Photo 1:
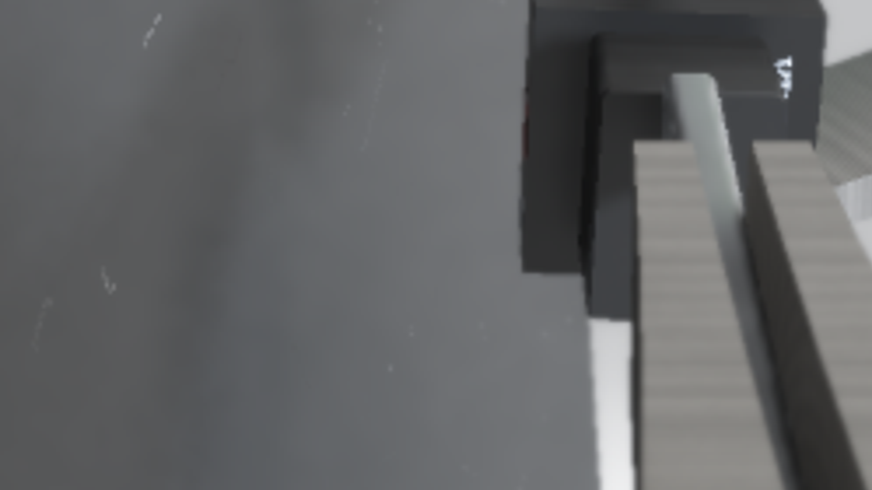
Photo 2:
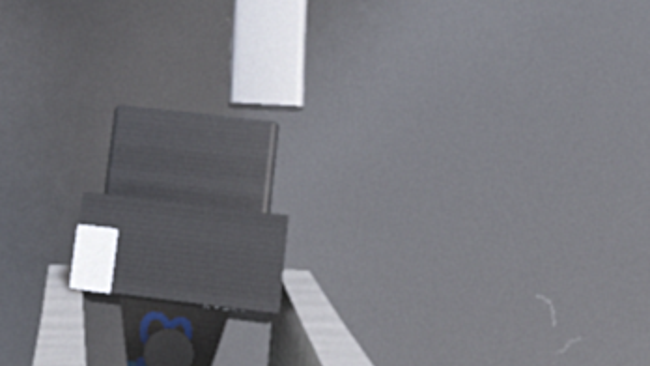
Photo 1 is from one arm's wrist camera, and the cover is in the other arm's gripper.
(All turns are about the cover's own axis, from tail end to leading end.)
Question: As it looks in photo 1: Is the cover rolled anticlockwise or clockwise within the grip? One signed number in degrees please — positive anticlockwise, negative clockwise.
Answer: -7
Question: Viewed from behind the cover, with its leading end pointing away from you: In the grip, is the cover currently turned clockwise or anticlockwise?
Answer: anticlockwise
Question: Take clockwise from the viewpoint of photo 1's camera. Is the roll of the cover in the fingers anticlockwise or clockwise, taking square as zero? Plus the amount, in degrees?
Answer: clockwise, 7 deg
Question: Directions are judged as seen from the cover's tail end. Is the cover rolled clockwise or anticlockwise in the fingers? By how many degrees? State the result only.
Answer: anticlockwise, 7 deg
